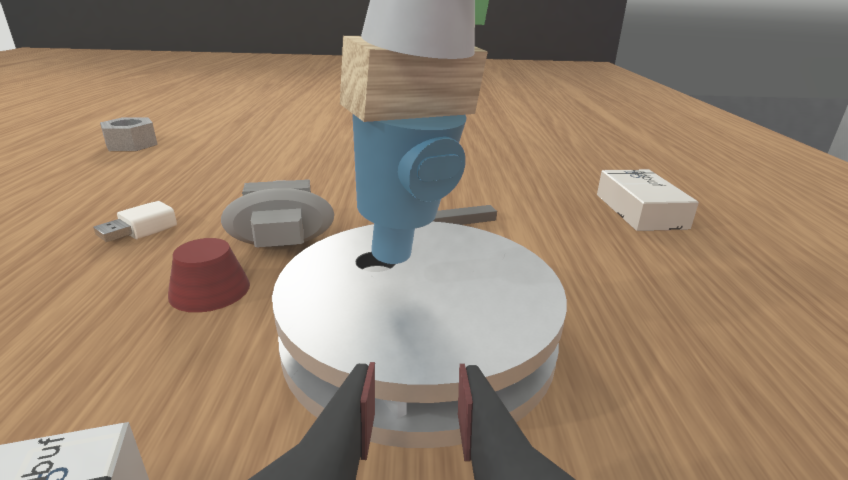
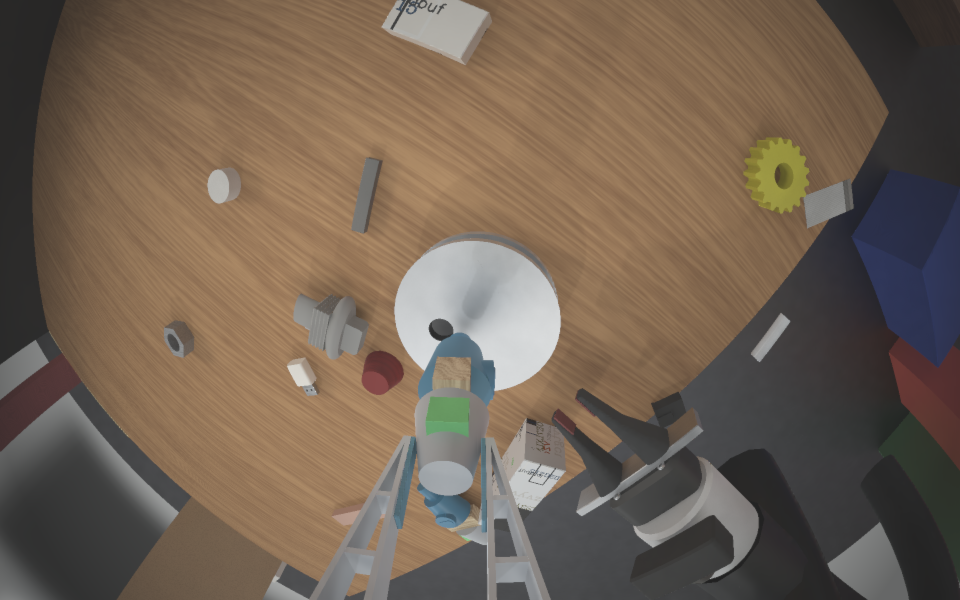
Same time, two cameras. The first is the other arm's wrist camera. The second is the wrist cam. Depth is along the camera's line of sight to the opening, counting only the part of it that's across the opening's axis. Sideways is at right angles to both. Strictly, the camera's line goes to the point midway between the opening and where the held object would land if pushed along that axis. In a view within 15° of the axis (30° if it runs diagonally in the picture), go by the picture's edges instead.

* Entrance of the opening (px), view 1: (376, 261)
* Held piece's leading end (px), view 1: (391, 252)
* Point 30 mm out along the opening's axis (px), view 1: (374, 183)
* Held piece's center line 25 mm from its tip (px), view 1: (399, 185)
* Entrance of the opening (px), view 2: (441, 330)
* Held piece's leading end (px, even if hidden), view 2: (459, 342)
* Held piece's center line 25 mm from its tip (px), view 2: (457, 365)
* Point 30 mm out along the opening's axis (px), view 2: (427, 357)
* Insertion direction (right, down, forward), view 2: [0.13, -0.39, 0.91]
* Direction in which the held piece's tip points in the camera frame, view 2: [0.00, -0.35, 0.94]
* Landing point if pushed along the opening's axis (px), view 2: (463, 334)
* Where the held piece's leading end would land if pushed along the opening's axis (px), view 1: (391, 278)
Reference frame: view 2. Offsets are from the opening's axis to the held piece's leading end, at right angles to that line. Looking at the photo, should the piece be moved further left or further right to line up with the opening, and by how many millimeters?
Further left, 13 mm
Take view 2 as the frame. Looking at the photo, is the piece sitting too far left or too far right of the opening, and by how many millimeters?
Too far right, 13 mm
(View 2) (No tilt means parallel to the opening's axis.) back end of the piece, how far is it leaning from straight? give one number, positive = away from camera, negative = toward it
-6°
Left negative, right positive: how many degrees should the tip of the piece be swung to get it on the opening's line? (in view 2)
6°
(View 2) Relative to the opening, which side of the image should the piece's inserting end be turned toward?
Right
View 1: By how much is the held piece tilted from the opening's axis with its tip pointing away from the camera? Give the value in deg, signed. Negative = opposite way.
5
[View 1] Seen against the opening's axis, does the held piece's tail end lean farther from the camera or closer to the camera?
Closer
